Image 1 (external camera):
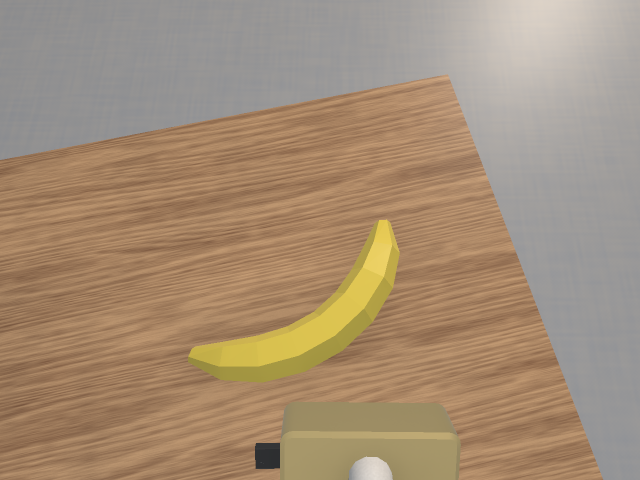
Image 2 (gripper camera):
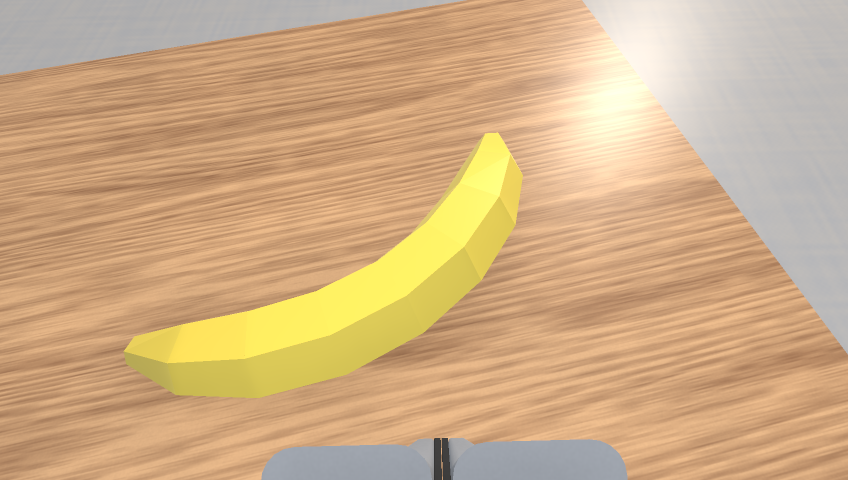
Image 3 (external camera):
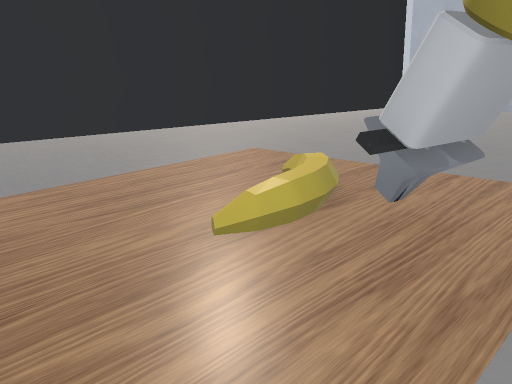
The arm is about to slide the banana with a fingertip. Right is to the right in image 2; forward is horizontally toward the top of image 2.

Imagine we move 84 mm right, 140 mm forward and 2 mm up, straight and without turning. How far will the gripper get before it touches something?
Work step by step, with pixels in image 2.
Path of the gripper's tip: (441, 464) to (631, 107)
Height above the table: 15 mm to 17 mm
Nothing is in the way.
Answer: All the way
